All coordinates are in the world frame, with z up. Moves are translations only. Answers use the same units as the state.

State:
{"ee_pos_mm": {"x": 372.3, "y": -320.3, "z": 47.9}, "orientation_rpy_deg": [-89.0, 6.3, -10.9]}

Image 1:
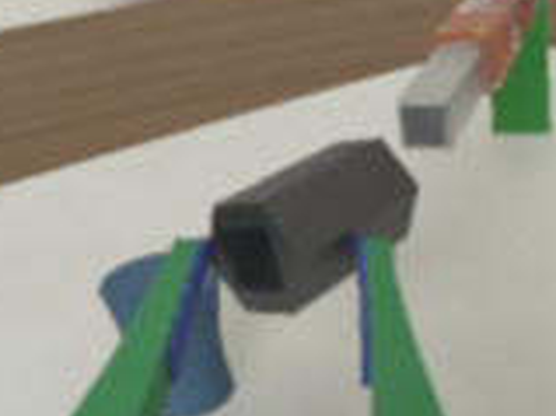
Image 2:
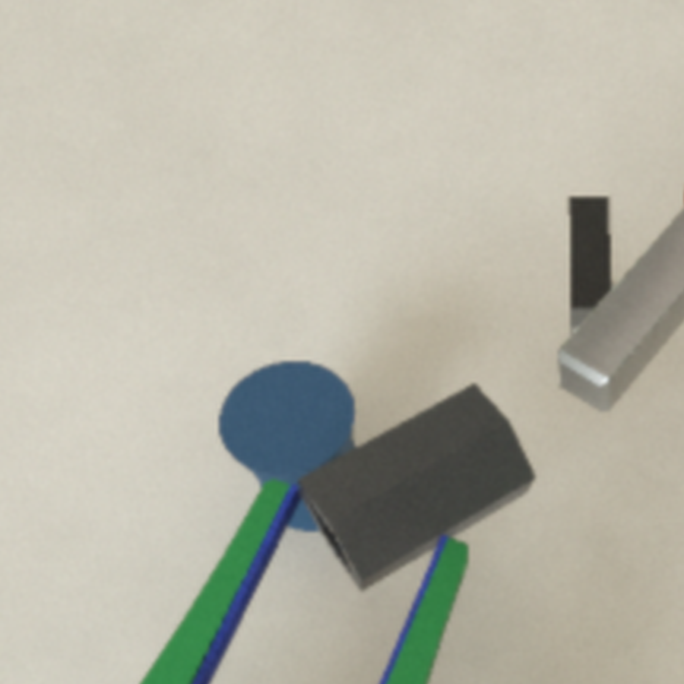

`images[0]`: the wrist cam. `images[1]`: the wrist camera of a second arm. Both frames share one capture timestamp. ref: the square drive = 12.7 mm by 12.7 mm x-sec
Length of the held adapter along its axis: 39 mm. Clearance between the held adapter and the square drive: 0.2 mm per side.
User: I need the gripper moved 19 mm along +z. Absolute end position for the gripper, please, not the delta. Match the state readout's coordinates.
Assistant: {"x": 372.3, "y": -320.3, "z": 66.9}
